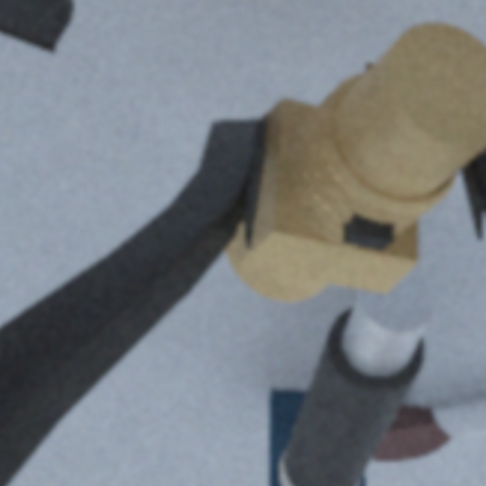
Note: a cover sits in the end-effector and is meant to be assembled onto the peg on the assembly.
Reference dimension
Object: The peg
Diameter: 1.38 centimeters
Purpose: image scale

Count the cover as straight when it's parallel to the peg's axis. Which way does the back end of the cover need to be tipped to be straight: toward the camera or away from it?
The back end needs to be tipped away from the camera.
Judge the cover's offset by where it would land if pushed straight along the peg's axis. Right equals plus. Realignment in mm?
21 mm
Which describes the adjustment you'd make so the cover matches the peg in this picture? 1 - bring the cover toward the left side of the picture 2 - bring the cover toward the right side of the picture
2
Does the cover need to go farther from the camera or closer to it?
Farther from the camera, by 16 mm.
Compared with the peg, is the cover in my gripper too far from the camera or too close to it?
It's too close to the camera.
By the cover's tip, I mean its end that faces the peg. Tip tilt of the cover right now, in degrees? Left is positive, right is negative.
+16.2°
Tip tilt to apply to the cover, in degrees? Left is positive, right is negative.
-16.2°
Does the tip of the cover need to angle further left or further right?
Further right
